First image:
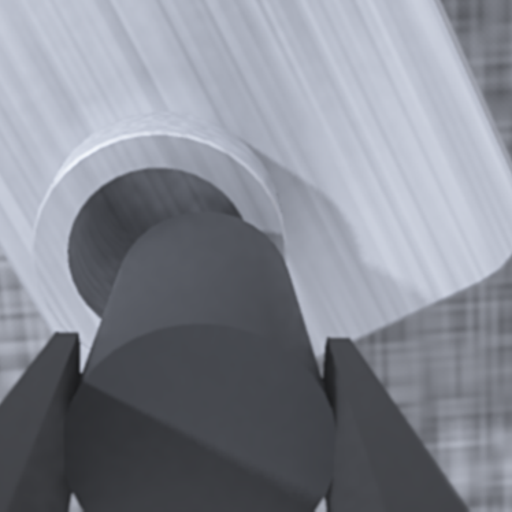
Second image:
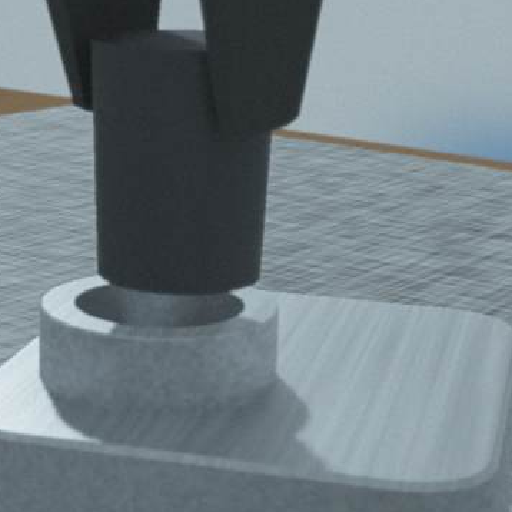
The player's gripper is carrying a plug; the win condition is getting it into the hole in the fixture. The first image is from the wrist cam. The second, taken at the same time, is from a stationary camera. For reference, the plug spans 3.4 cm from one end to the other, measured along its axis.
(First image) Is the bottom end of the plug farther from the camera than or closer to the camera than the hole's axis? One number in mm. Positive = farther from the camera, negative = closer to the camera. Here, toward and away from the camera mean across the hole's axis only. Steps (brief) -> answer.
The first image: leading end at [204, 294], hole at [159, 255]
The second image: leading end at [178, 273], hole at [159, 302]
Let g be the gap along the axis, d the offset away from the first image's camera, and s the offset to the right in the first image
s ≈ 6.5 mm
In the first image it looks 4.3 mm out along the axis: 0.39 g + 0.92 d - 0.06 s = 4.3
In the second image it looks 4.3 mm out along the axis: 0.96 g - 0.19 d - 0.2 s = 4.3
Solving: g = 6.3 mm, d = 2.4 mm
=> 2.4
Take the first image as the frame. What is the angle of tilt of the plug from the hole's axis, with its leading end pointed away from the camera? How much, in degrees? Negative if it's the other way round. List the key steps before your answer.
Leading end at [204, 294]
30 mm back along its center line: [200, 426]
If it were straight, that would be at [200, 426]
The difference has a component of 0.0 px closer to the camera
At about 8.9 px/mm, that's 0.0 / 8.9 = 0.0 mm
Its rear end leans asin(0.0 / 30) = 0° that way
=> 0
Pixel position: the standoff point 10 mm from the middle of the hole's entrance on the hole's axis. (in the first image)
[154, 286]
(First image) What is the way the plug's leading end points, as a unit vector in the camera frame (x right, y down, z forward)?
[-0.02, -0.23, 0.97]
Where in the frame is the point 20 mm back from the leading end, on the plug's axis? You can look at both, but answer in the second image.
[182, 136]
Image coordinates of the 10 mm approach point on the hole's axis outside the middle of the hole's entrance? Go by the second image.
[161, 237]
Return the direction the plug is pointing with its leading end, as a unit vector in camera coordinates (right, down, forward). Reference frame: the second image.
[-0.02, 0.99, 0.17]
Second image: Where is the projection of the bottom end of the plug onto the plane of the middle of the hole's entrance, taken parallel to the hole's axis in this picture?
[177, 315]
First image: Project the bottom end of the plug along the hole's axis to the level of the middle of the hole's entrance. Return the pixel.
[204, 275]
